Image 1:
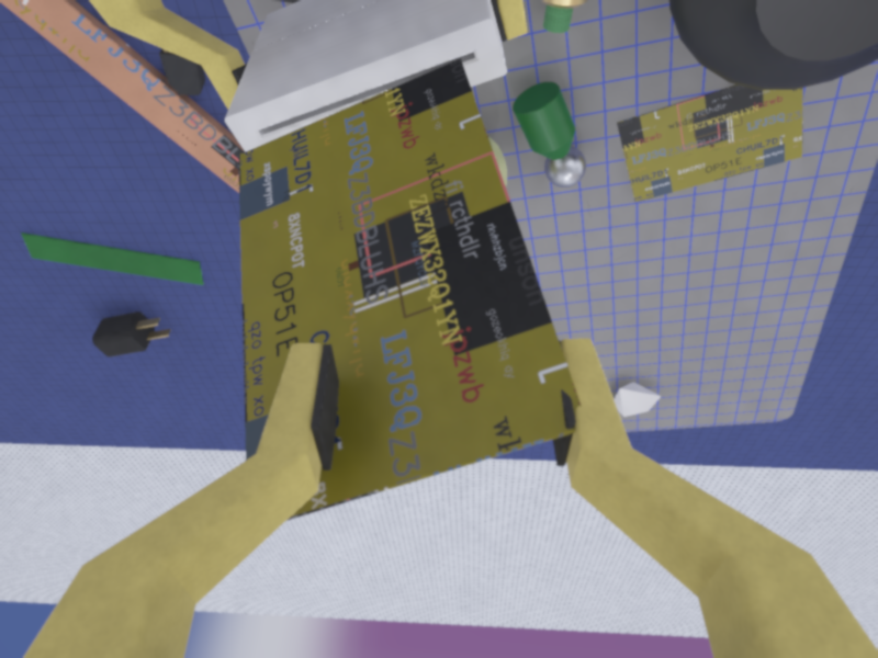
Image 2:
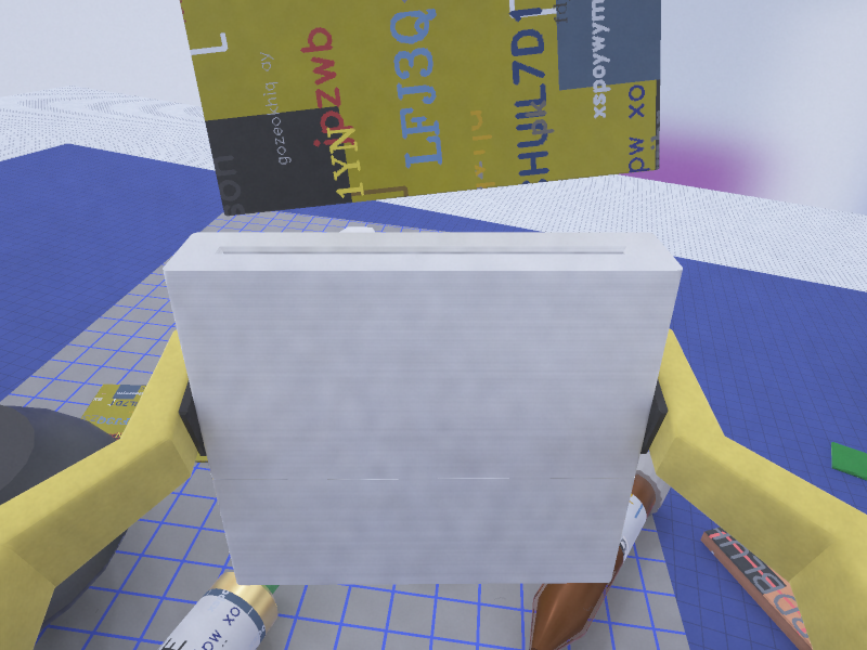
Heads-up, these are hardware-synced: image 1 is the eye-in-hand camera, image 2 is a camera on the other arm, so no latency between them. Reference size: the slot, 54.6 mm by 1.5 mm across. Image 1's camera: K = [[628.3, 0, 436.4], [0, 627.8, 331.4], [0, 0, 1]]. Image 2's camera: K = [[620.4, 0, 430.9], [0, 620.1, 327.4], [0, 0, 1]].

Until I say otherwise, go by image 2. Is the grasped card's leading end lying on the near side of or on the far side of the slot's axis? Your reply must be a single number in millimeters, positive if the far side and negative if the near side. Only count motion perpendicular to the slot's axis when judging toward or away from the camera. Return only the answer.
-2

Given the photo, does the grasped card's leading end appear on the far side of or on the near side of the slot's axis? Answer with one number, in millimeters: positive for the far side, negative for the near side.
-2

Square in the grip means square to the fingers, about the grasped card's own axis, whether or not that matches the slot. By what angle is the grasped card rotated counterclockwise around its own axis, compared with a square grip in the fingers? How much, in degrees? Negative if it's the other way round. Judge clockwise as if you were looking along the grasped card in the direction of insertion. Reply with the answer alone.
18.4

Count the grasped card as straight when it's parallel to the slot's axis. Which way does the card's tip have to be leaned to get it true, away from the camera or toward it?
Away

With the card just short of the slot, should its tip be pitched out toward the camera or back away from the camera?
Back away from the camera

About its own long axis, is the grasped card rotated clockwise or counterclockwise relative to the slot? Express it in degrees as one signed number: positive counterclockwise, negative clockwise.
0.3
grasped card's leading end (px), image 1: (346, 109)
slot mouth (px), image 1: (362, 96)
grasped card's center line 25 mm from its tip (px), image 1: (360, 189)
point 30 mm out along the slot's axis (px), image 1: (352, 171)
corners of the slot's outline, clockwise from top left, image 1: (260, 130), (470, 54), (472, 60), (263, 135)
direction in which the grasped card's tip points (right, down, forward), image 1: [-0.19, -0.83, 0.53]
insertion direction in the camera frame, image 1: [-0.02, -0.74, 0.67]
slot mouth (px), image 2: (423, 250)
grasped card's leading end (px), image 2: (439, 193)
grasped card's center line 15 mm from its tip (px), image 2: (427, 63)
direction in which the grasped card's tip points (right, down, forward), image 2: [0.10, 0.94, 0.32]
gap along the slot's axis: 9 mm
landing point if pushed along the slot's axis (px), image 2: (439, 257)
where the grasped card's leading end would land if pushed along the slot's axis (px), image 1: (349, 89)

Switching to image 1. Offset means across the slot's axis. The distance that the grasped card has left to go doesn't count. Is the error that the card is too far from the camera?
No
